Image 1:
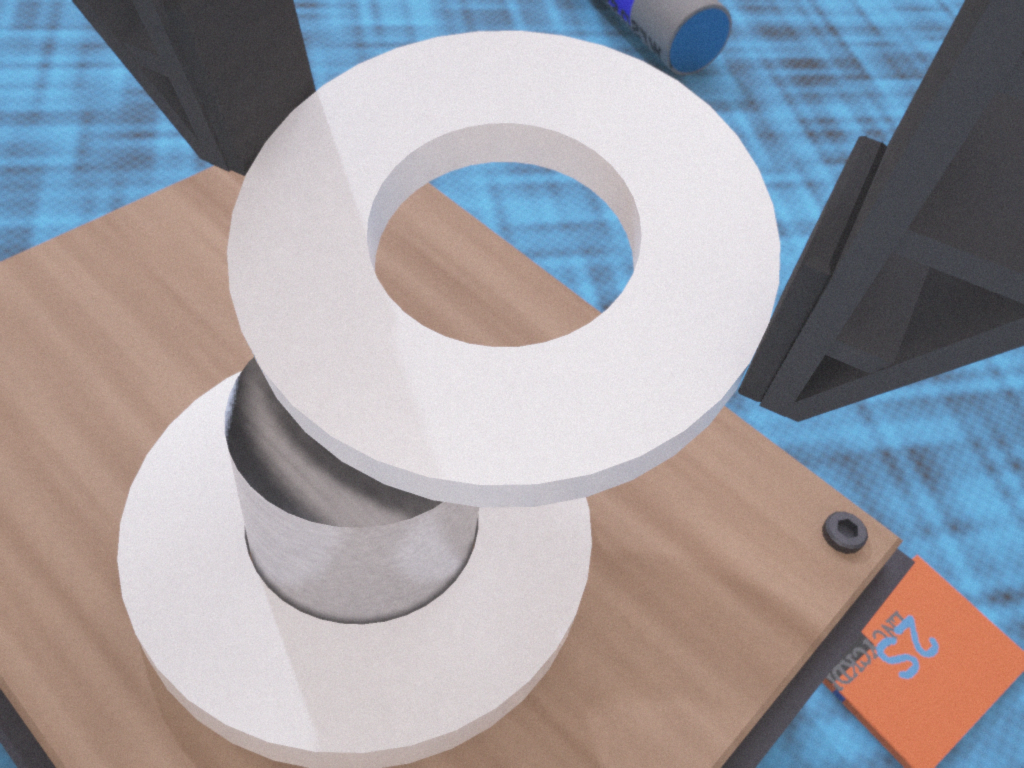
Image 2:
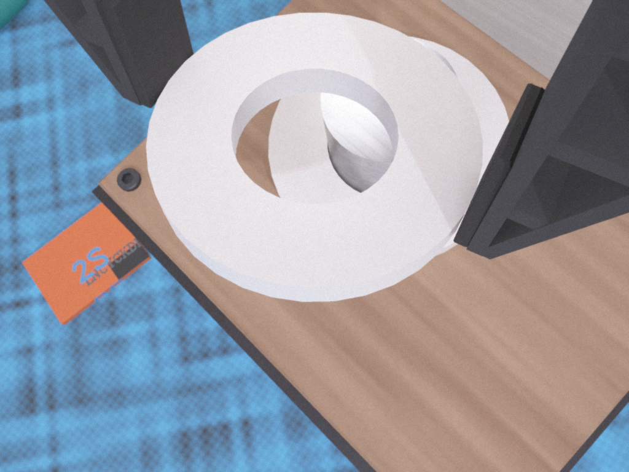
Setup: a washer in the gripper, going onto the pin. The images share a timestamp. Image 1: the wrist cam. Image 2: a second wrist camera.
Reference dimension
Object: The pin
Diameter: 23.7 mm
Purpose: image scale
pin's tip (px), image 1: x=361, y=412
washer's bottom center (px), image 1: x=504, y=262
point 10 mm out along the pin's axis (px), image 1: x=359, y=338
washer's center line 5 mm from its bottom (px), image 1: x=504, y=230
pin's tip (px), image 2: x=390, y=97
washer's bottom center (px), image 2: x=314, y=153
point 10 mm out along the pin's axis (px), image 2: x=391, y=65
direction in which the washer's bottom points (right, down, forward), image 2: [-0.01, 0.45, 0.89]
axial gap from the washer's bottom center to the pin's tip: 7.4 mm
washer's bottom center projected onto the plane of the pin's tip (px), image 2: x=319, y=171
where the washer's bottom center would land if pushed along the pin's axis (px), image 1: x=496, y=316
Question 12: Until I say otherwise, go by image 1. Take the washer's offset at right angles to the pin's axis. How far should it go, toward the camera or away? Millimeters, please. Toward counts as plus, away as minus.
+13.0 mm
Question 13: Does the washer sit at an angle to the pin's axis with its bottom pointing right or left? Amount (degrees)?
right, 6°
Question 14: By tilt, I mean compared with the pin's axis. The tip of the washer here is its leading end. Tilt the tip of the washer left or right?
Left
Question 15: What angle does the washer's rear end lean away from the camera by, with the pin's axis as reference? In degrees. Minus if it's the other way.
-12
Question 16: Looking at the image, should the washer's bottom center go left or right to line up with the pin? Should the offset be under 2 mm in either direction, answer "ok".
left
